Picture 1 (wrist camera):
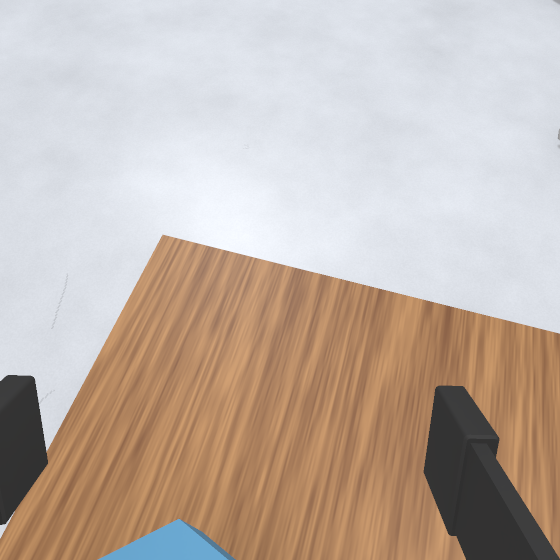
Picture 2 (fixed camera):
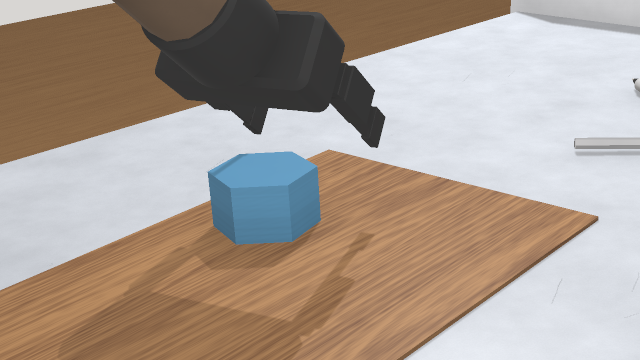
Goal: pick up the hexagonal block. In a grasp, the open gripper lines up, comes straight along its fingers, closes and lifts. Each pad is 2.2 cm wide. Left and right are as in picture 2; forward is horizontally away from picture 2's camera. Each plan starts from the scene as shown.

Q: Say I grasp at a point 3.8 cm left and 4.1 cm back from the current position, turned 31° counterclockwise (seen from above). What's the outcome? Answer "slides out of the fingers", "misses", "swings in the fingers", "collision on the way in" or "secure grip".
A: misses

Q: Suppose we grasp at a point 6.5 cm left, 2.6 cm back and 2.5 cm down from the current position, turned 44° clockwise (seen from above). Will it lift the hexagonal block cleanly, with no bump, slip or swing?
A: No

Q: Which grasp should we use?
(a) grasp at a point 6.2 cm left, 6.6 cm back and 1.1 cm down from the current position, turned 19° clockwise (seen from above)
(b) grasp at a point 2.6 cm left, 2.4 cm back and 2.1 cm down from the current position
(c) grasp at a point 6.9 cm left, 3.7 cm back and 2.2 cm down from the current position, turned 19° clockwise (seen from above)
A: (b)

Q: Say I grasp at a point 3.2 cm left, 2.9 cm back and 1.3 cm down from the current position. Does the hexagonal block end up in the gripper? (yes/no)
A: yes

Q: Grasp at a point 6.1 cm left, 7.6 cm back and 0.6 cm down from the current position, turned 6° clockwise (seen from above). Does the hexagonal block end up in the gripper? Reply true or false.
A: false

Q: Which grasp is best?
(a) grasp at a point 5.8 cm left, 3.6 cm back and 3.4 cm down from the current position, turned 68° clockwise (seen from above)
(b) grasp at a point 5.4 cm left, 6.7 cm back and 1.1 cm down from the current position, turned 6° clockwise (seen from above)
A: (a)

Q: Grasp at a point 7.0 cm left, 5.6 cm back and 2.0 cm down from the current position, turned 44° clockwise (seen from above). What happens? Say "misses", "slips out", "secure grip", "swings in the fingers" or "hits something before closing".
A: slips out

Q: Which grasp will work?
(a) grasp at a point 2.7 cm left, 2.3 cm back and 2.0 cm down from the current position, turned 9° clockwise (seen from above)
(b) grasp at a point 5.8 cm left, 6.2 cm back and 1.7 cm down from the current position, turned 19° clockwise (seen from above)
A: (a)

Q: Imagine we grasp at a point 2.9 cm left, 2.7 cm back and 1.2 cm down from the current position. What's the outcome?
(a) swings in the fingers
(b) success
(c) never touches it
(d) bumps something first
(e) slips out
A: b

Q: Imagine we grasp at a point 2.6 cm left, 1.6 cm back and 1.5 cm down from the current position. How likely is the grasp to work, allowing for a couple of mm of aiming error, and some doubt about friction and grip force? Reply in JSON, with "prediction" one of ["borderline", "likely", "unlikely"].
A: {"prediction": "borderline"}

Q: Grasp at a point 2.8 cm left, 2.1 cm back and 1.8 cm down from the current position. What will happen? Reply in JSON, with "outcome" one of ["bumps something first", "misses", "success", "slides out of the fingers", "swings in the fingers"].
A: {"outcome": "success"}
